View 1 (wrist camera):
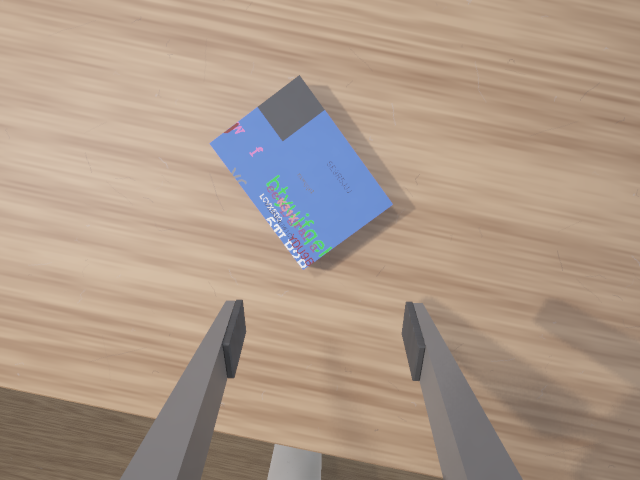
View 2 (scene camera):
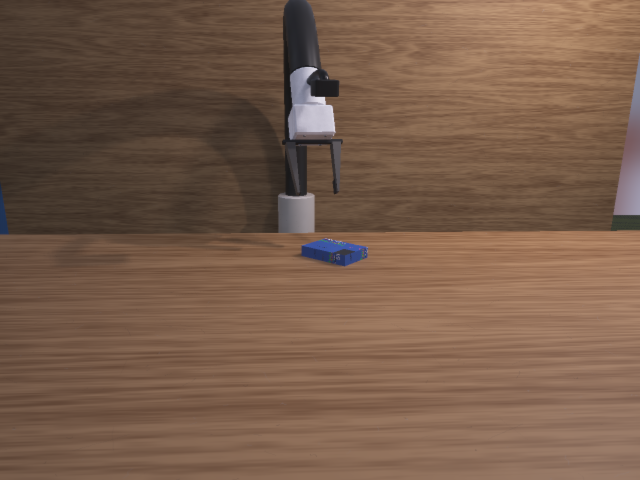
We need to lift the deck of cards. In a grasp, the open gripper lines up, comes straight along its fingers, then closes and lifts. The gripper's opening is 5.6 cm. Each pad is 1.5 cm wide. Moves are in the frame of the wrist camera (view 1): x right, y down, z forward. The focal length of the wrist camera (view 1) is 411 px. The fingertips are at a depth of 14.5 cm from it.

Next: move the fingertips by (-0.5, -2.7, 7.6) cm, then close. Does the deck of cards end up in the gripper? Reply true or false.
false

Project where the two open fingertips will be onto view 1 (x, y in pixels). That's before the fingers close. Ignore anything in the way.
(260, 239) and (364, 240)

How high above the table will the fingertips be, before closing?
1.1 cm

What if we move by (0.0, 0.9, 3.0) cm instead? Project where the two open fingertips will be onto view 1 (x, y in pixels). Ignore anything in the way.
(257, 322) and (388, 324)

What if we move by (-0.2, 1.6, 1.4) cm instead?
(245, 349) and (390, 351)

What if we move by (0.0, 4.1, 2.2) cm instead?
(254, 405) and (392, 407)

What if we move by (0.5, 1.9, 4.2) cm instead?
(271, 339) and (394, 341)
